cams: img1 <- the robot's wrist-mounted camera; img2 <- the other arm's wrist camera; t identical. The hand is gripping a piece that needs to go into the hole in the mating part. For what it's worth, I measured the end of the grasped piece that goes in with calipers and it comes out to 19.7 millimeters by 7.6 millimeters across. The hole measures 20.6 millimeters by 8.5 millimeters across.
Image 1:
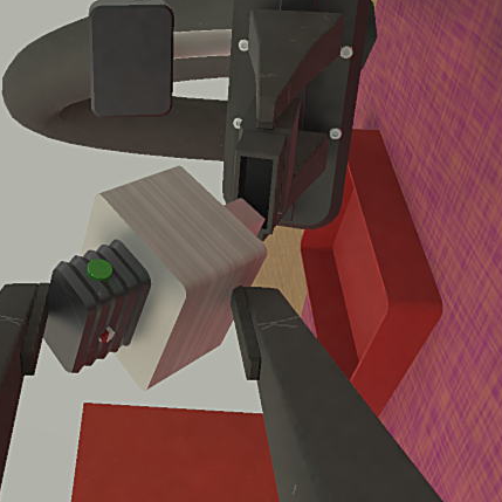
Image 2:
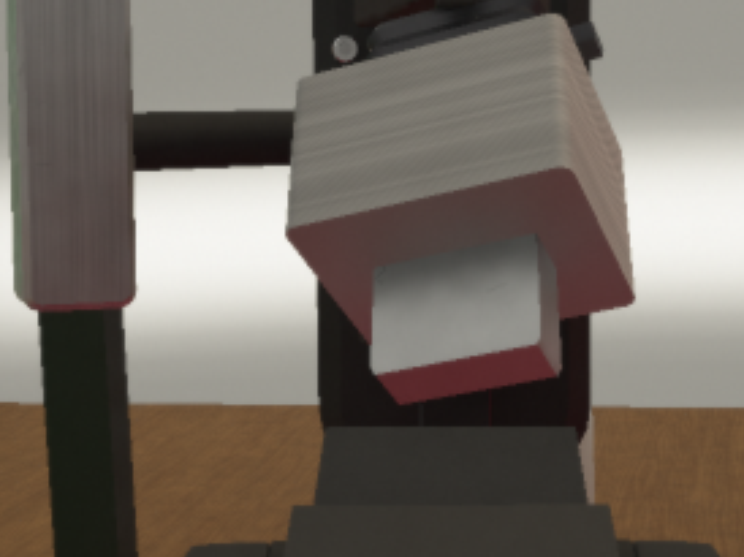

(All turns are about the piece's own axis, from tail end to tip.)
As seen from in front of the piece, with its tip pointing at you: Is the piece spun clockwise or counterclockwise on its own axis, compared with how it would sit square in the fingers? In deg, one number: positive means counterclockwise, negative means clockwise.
+20
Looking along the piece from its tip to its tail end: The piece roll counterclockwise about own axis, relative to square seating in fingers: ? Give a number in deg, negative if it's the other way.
+20
